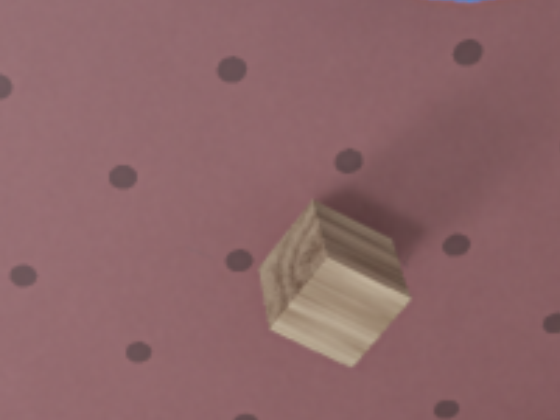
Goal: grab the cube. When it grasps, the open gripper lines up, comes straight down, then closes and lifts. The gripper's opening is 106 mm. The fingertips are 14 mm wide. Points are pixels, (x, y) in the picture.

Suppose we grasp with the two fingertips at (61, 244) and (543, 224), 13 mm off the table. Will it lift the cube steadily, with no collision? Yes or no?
No
